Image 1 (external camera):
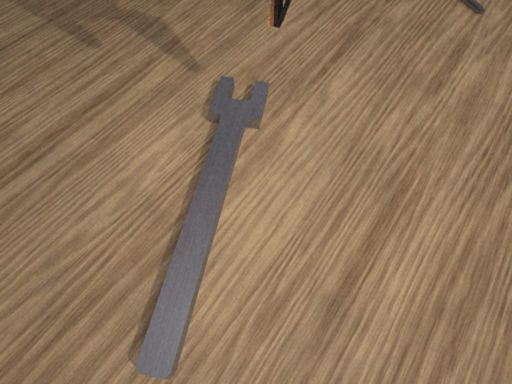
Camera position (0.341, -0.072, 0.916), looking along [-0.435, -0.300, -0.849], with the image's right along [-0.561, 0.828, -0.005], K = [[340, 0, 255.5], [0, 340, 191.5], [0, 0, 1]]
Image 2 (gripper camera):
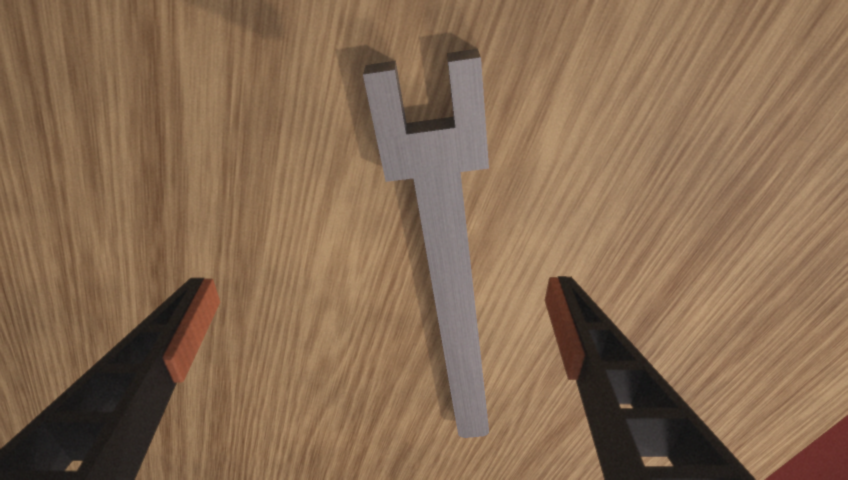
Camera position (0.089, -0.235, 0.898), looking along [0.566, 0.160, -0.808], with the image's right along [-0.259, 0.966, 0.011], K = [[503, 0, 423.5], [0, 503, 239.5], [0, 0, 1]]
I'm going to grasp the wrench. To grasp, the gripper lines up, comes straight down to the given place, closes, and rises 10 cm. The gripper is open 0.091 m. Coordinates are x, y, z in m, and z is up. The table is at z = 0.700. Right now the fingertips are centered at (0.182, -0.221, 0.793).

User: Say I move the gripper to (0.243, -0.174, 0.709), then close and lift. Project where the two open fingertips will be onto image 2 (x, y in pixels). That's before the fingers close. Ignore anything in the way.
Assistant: (365, 283) and (548, 282)

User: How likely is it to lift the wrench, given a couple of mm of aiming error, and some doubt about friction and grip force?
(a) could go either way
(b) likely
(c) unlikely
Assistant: b

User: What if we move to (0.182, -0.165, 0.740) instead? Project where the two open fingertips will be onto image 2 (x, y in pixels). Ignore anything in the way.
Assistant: (412, 223) and (651, 222)

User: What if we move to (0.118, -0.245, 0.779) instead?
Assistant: (128, 15) and (542, 16)

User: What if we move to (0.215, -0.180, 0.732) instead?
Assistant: (359, 268) and (573, 267)

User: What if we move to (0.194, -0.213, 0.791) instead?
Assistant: (243, 321) and (550, 320)
